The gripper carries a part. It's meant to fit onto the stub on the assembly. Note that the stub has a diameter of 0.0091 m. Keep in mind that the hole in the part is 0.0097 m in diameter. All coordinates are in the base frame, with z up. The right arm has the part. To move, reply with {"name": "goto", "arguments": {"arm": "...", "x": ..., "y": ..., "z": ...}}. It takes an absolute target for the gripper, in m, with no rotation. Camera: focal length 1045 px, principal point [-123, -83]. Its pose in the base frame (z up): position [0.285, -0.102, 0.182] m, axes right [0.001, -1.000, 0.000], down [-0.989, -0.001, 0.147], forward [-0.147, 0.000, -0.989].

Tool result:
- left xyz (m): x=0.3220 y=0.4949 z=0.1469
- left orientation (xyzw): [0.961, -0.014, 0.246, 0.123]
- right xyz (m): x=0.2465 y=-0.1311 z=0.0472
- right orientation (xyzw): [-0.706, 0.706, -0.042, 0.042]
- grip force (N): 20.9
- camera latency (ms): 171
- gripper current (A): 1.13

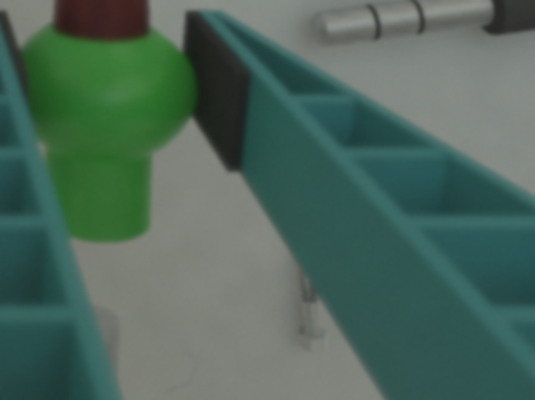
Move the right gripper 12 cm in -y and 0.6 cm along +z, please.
{"name": "goto", "arguments": {"arm": "right", "x": 0.2465, "y": -0.2511, "z": 0.0532}}
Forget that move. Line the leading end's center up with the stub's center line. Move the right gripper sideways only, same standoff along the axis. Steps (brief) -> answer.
Now at x=0.2465 y=-0.1311 z=0.0472
Move by x=0.0000 y=0.0000 z=-0.0045
x: 0.2465 + 0.0000 = 0.2465
y: -0.1311 + 0.0000 = -0.1311
z: 0.0472 - 0.0045 = 0.0427
Answer: {"name": "goto", "arguments": {"arm": "right", "x": 0.2465, "y": -0.1311, "z": 0.0427}}
